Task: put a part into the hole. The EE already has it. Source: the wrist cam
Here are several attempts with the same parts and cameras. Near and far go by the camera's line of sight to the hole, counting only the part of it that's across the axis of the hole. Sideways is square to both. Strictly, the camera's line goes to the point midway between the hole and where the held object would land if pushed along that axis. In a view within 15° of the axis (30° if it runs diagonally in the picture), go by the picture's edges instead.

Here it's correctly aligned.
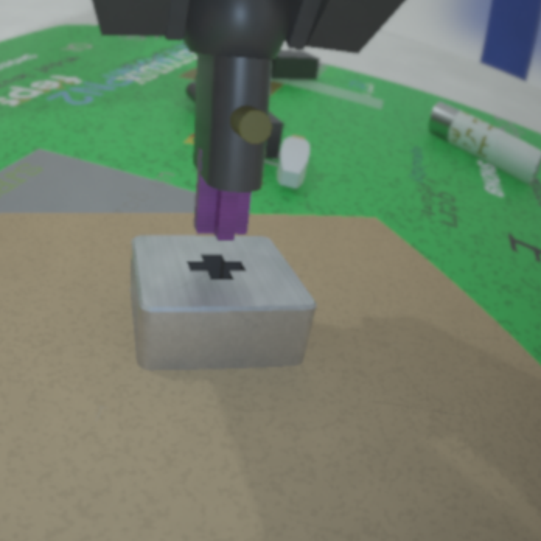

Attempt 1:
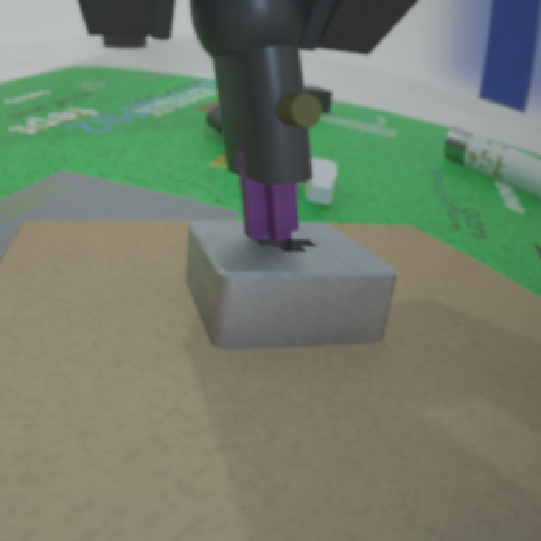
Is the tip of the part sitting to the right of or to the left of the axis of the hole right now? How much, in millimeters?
left, 1.7 mm
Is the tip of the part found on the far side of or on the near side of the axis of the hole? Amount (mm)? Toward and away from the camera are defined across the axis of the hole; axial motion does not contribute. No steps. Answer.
far side, 0.3 mm
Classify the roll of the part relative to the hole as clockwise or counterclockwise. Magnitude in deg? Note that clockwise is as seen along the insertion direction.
counterclockwise, 7°
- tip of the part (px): (272, 233)

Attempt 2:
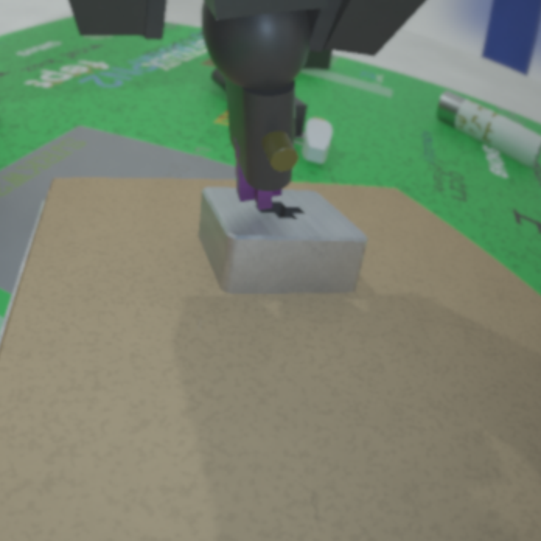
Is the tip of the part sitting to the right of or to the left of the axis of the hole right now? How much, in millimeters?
left, 3.4 mm
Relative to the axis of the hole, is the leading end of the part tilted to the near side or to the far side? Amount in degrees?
far side, 26°
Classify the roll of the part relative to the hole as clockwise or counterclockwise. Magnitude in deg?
0°
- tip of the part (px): (259, 194)

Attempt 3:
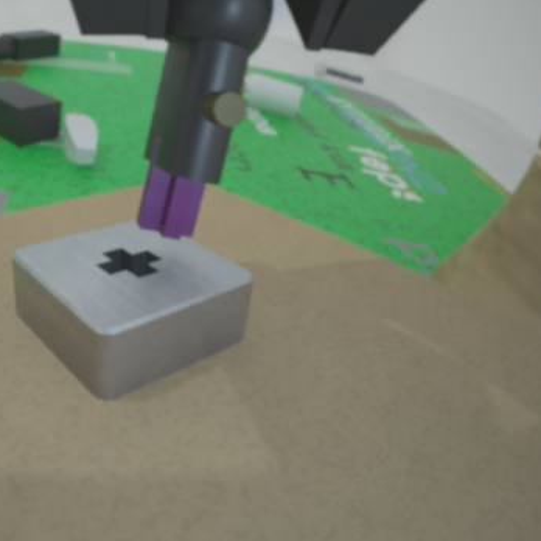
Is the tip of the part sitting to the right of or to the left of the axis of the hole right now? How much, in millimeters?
right, 3.8 mm
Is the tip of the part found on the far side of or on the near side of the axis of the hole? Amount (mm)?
far side, 2.9 mm
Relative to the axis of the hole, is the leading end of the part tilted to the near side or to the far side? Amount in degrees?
near side, 8°
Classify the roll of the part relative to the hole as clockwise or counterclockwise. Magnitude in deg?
clockwise, 26°
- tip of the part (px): (163, 230)

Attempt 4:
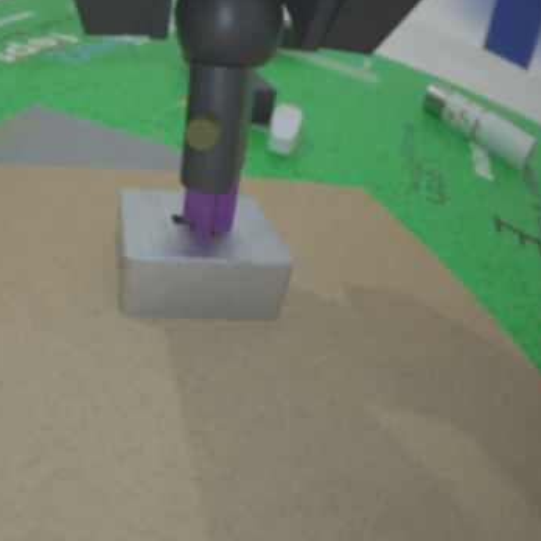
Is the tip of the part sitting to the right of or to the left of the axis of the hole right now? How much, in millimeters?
right, 1.1 mm
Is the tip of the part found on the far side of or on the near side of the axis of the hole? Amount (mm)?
near side, 1.3 mm
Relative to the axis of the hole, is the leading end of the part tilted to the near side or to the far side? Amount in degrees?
far side, 2°
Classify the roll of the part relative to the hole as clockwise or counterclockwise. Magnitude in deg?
clockwise, 23°
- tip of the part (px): (207, 223)

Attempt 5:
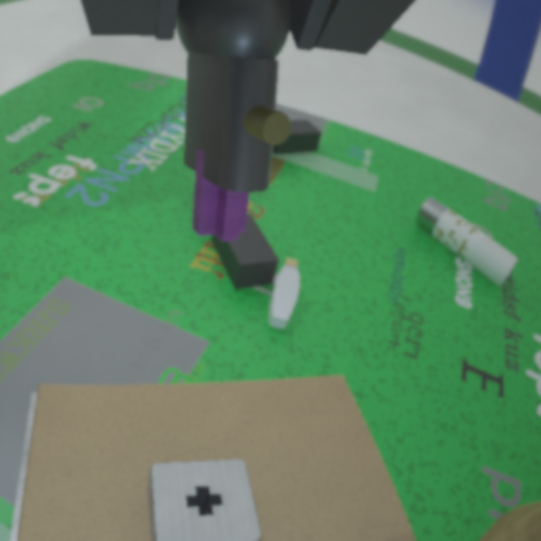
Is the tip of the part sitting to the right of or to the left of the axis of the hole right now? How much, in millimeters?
left, 5.5 mm
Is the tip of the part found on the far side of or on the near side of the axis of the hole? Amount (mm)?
near side, 1.9 mm
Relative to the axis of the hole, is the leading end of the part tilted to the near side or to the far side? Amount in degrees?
near side, 5°
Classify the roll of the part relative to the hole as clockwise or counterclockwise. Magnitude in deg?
counterclockwise, 13°
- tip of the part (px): (218, 231)

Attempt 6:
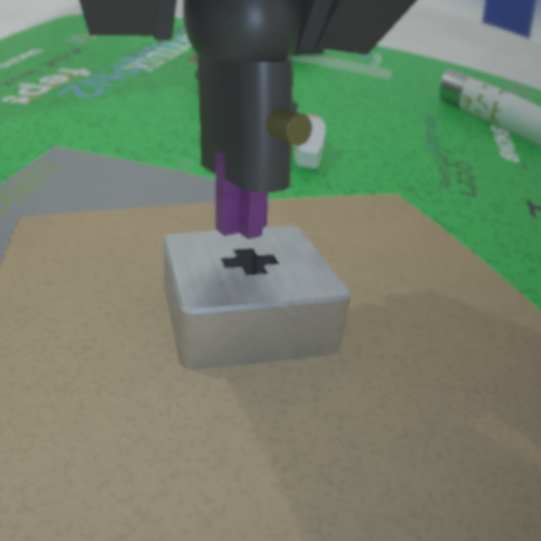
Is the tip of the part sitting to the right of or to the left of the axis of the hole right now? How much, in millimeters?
left, 1.3 mm
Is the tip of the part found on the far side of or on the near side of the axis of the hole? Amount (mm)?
far side, 0.3 mm
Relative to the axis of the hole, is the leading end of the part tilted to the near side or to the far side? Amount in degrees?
0°
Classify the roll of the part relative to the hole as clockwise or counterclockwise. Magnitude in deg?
counterclockwise, 17°
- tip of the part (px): (241, 229)

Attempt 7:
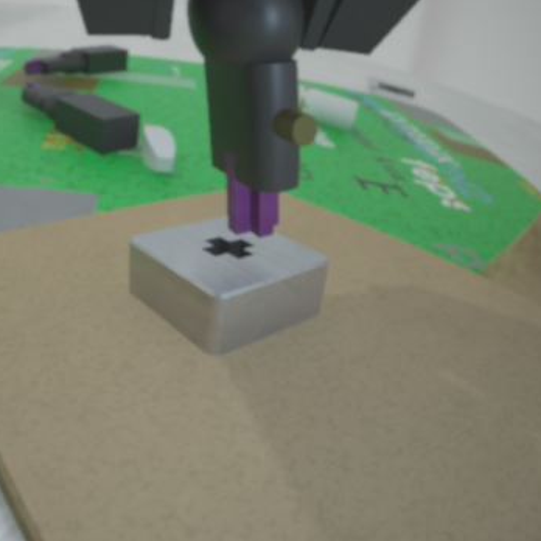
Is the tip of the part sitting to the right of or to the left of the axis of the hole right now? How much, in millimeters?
right, 3.1 mm
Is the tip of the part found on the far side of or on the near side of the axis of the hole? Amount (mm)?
near side, 3.2 mm
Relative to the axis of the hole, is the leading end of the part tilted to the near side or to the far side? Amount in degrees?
far side, 5°
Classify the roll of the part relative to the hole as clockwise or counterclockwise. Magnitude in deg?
clockwise, 13°
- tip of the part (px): (253, 227)
